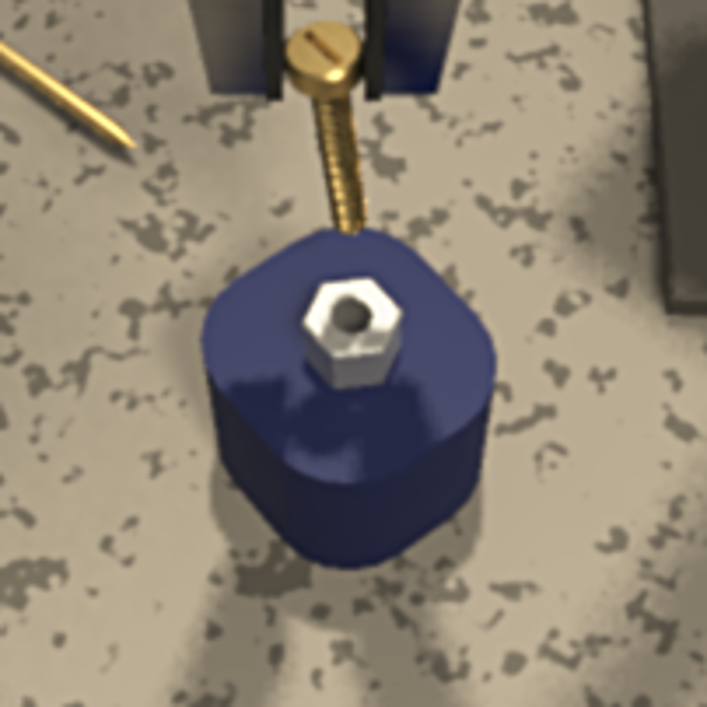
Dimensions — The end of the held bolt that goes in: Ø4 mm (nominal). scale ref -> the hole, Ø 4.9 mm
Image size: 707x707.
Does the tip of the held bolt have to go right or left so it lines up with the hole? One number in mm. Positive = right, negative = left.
0.2

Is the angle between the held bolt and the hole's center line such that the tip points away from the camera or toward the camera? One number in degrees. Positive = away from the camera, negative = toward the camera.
0

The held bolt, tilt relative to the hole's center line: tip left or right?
right

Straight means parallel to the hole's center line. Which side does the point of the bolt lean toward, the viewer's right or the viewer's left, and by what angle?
The viewer's right, 5°

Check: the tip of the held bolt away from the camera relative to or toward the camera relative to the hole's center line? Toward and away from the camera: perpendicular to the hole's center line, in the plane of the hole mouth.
away

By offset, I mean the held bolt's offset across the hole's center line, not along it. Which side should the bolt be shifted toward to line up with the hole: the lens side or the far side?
the lens side
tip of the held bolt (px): [350, 220]
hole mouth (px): [352, 315]
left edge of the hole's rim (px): [330, 316]
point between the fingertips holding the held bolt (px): [324, 64]
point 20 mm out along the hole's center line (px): [351, 213]
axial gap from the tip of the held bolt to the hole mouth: 11.6 mm
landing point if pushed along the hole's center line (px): [350, 279]
